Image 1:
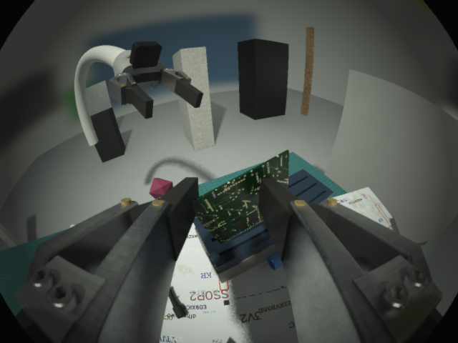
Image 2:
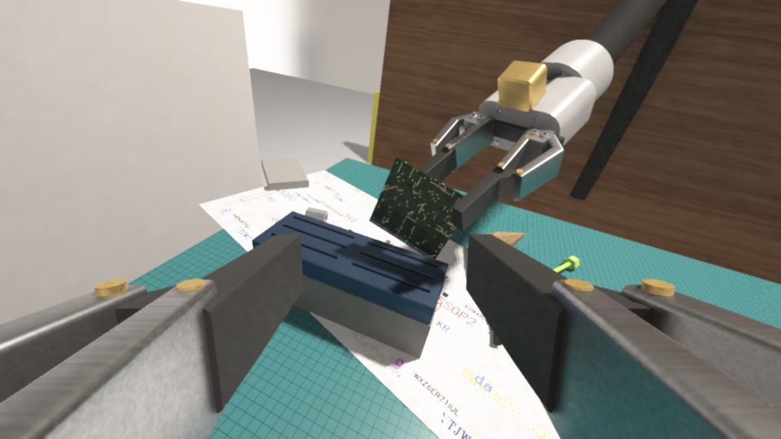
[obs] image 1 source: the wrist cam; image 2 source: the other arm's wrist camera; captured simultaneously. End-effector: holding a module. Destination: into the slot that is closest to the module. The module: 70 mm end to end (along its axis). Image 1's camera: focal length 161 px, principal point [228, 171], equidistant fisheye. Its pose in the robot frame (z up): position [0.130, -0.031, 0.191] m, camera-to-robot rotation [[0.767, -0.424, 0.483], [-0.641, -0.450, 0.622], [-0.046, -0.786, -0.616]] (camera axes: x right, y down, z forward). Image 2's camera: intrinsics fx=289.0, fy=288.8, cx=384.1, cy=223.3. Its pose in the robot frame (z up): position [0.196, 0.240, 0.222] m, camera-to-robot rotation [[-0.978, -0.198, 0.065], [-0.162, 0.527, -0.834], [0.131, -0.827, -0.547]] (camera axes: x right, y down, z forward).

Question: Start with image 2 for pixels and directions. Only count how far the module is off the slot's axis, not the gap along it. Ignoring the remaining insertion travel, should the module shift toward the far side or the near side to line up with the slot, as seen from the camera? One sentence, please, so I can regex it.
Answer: It should shift toward the far side.
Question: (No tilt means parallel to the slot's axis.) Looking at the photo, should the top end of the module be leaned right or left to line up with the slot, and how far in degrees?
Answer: Left, 13.8°
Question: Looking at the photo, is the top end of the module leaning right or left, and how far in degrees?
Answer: Right, 13.8°
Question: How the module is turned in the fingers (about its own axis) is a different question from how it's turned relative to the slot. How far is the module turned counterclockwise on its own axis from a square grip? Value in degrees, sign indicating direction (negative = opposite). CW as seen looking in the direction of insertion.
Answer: 25.0
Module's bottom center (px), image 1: [254, 225]
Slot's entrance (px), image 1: [252, 238]
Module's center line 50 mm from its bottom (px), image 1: [246, 195]
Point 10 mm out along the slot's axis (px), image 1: [253, 233]
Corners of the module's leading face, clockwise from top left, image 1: [221, 242], [284, 206], [285, 207], [222, 243]
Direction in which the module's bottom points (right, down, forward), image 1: [0.25, 0.68, 0.69]
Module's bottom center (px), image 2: [400, 240]
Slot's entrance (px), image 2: [402, 254]
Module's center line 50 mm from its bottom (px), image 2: [423, 198]
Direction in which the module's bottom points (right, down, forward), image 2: [-0.35, 0.74, 0.57]
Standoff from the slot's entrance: 17 mm
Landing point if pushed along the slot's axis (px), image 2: [397, 254]
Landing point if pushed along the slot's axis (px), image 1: [253, 234]
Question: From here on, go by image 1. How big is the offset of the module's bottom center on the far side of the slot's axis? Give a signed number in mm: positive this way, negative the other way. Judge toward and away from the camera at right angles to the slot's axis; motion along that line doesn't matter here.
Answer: 5
